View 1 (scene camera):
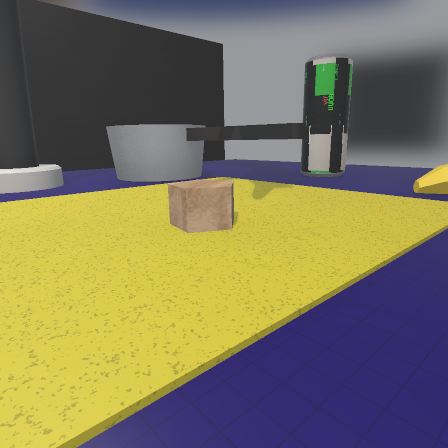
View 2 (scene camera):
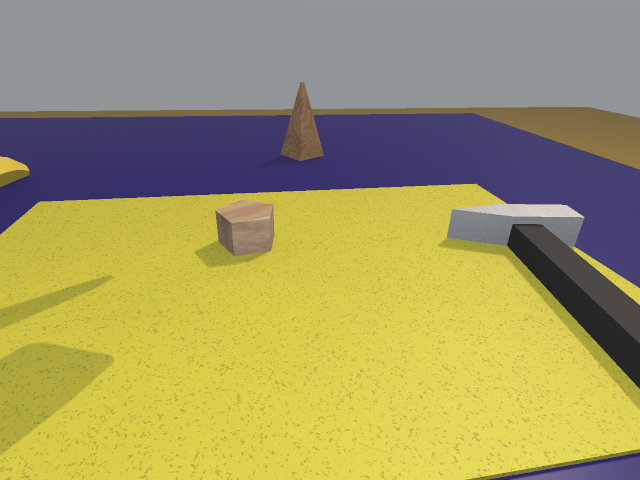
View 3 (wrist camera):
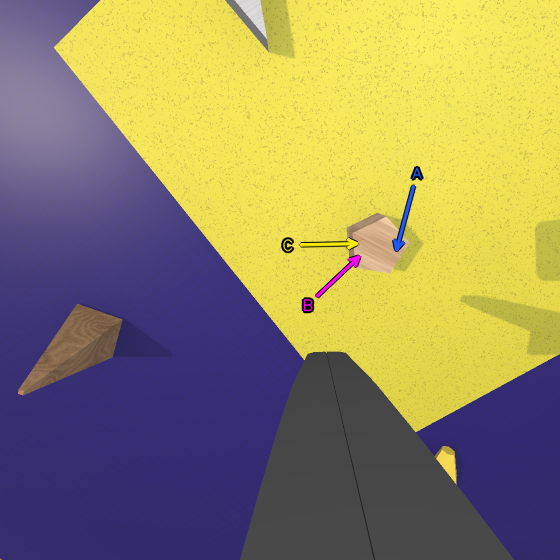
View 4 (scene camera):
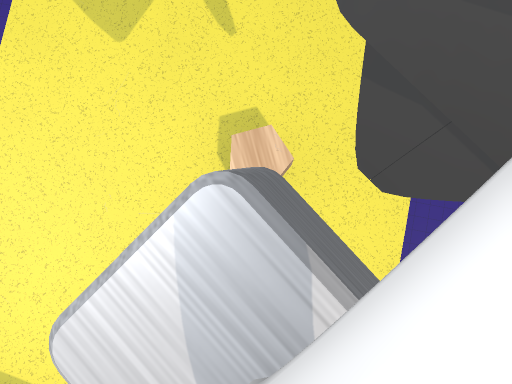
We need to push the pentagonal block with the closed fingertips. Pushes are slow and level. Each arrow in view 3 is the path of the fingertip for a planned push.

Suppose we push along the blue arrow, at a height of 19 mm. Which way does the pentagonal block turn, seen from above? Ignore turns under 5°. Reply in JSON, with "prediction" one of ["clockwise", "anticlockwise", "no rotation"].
{"prediction": "clockwise"}
